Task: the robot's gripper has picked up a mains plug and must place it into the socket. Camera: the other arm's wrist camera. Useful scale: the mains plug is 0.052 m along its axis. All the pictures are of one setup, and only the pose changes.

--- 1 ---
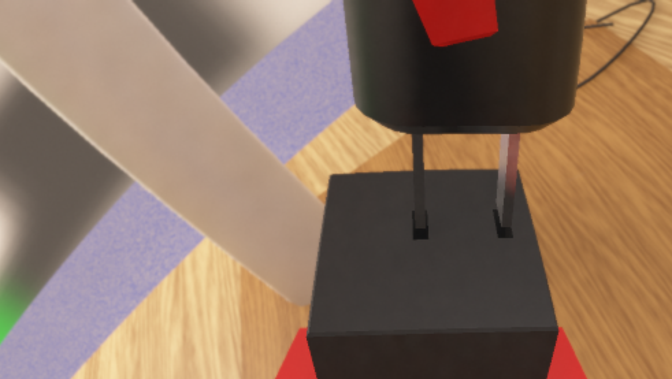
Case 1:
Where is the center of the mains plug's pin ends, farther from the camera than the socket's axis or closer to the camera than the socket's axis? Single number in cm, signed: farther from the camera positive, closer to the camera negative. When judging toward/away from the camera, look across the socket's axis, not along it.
0.00
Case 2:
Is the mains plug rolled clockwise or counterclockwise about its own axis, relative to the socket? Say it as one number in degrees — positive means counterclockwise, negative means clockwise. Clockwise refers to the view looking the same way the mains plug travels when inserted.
0
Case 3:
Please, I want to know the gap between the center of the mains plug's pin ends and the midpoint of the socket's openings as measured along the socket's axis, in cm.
0.14 cm

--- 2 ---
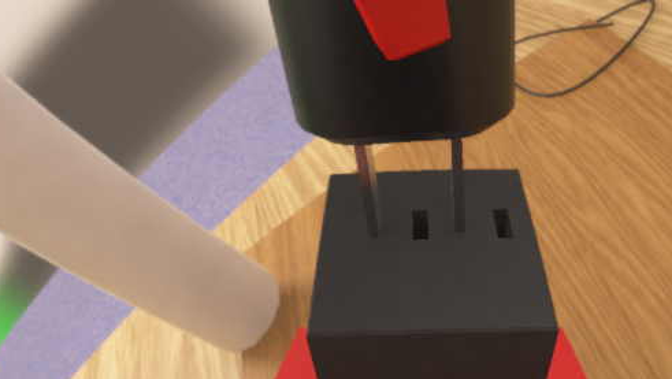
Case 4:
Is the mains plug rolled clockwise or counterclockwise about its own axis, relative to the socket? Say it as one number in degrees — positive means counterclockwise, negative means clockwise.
-2
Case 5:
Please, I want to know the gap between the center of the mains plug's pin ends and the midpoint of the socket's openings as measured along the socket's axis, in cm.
0.05 cm

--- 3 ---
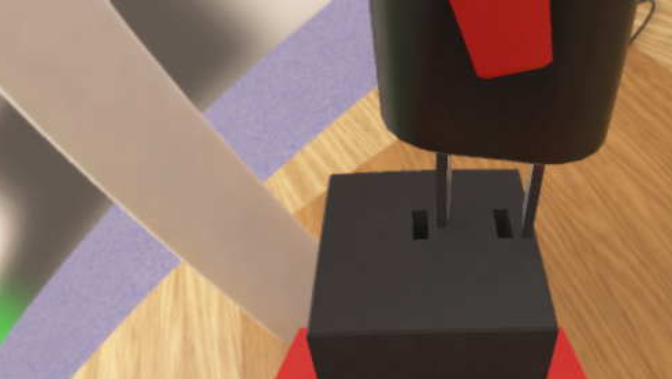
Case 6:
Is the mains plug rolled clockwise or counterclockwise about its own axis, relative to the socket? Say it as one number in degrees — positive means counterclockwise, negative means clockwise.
-10
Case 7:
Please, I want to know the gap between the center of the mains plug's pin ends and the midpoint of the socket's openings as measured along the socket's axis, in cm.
0.10 cm

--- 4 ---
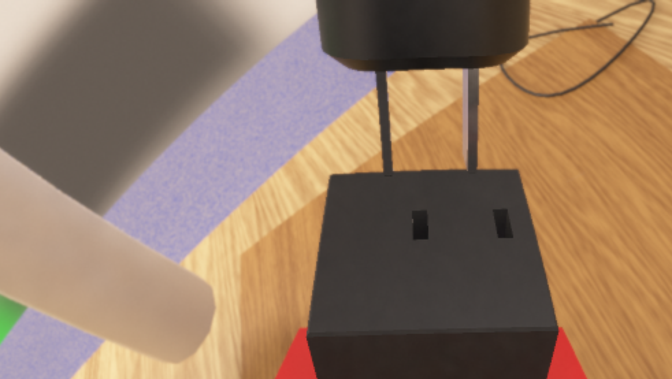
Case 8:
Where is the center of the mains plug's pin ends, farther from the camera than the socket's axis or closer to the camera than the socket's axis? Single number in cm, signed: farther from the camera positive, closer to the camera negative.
0.72
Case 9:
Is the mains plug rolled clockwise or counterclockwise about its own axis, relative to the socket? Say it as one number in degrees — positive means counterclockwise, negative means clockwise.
2
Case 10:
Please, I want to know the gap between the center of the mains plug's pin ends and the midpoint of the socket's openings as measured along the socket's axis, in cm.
0.58 cm

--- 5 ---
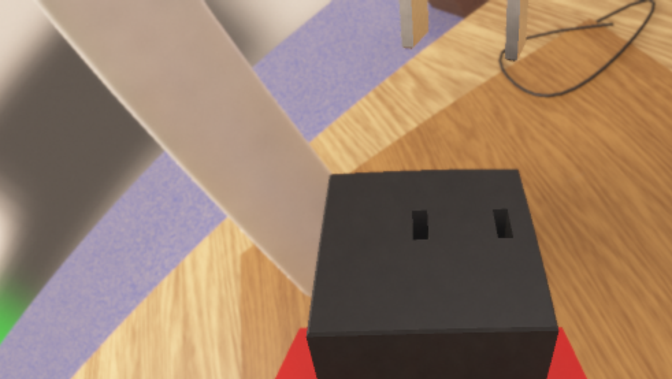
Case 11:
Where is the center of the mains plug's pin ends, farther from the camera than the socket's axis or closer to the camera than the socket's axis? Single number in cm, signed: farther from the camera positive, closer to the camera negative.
0.01
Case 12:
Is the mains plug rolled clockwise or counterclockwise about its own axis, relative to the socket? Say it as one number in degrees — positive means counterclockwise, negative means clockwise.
-20
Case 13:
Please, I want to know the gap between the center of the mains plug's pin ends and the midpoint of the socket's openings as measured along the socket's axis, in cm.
2.89 cm

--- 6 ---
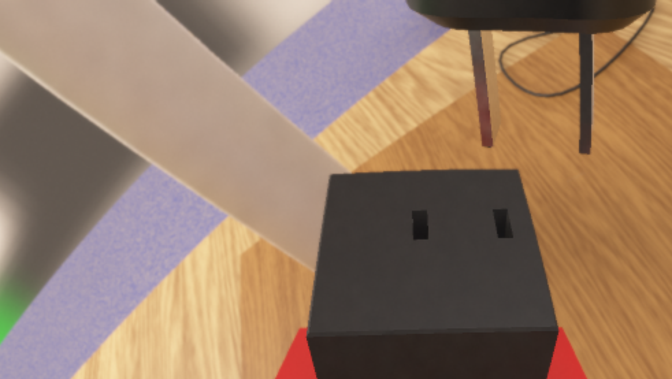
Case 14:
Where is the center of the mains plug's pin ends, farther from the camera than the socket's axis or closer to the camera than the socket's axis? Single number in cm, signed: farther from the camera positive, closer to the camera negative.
-0.10
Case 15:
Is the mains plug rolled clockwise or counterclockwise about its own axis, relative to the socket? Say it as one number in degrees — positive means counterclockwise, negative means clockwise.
-17
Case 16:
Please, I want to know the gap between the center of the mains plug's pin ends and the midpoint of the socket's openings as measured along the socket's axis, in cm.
1.66 cm

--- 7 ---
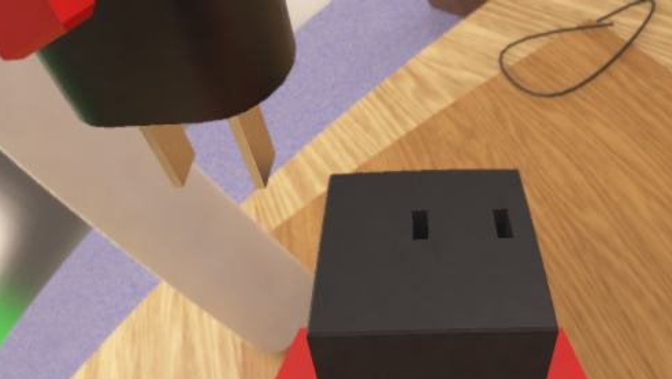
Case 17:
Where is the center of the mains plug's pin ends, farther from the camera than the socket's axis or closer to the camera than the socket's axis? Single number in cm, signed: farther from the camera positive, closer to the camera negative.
0.43
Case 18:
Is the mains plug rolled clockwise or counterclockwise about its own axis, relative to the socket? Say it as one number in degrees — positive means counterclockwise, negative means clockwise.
-8
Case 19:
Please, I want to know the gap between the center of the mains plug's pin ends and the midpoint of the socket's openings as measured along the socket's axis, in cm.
1.23 cm

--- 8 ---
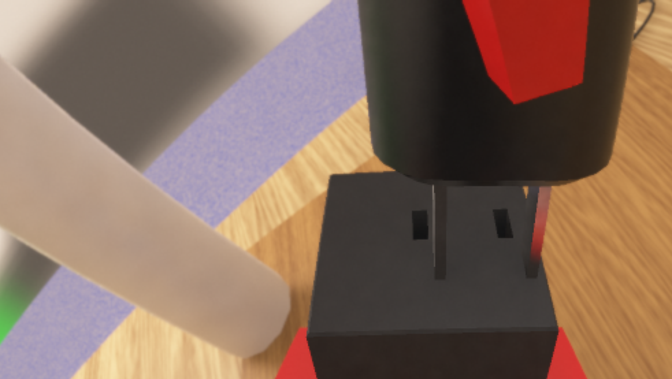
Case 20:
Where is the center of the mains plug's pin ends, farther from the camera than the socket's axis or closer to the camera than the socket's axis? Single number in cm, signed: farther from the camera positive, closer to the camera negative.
-0.93
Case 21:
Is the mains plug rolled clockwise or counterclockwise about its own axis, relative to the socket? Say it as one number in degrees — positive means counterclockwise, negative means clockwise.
-1
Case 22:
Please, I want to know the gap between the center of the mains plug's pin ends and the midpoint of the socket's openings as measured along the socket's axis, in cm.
0.01 cm
